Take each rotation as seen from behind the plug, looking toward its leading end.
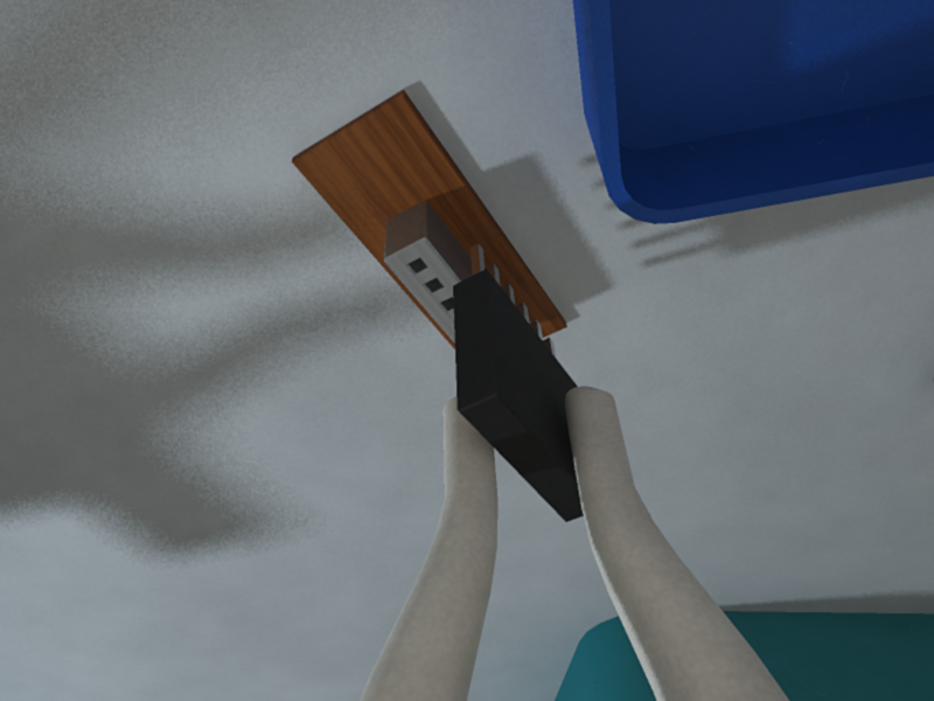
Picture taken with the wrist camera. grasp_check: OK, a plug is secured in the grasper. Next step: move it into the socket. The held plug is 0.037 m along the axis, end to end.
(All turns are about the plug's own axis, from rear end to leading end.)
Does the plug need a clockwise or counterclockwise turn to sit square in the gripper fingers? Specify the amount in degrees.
Clockwise, 30 degrees
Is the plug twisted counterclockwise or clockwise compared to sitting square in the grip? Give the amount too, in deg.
Counterclockwise, 30 degrees
